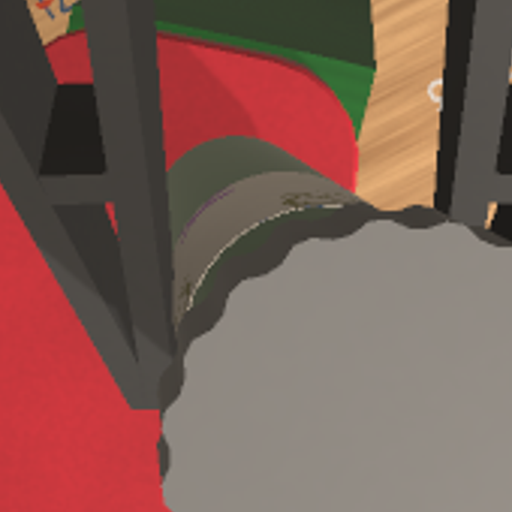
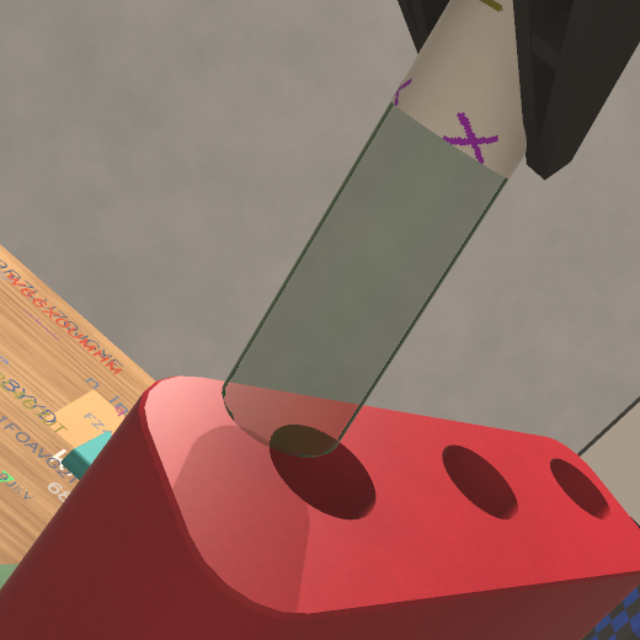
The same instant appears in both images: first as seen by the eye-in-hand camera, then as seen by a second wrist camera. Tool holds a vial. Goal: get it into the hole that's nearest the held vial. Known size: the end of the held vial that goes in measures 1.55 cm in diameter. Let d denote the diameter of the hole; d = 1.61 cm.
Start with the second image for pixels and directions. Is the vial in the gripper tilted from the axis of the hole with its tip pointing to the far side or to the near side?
near side
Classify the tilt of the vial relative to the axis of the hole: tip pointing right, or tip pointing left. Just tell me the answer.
right
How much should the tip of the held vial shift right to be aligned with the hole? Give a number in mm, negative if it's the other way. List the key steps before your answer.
Tip at [278, 420], hole at [324, 470]
Gap along the axis ≈ 3.5 mm
Pushed straight in, it lands at [262, 440]
Its miss has a component of 67.2 px left
Scale that way ≈ 7.99 px/mm
Offset = 67.2 / 7.99 = 8.4 mm
So: 8.4
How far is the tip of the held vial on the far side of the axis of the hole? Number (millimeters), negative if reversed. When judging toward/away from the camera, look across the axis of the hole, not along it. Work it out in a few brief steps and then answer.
Tip at [278, 420], hole at [324, 470]
Gap along the axis ≈ 3.5 mm
Pushed straight in, it lands at [262, 440]
Its miss has a component of 14.4 px to the near side
Scale that way ≈ 4.38 px/mm
Offset = 14.4 / 4.38 = 3.3 mm
So: -3.3
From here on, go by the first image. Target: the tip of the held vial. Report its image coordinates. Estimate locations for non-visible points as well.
[234, 215]
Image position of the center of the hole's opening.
[175, 278]
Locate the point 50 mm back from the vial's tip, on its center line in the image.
[304, 314]
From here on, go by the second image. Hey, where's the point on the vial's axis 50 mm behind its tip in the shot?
[502, 57]
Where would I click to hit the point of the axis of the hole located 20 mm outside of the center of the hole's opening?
[419, 357]
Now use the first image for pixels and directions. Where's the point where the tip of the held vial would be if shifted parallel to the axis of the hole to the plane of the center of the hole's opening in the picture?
[236, 210]
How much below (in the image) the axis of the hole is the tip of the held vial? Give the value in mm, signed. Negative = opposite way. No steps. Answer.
-6.7
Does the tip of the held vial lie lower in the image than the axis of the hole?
no
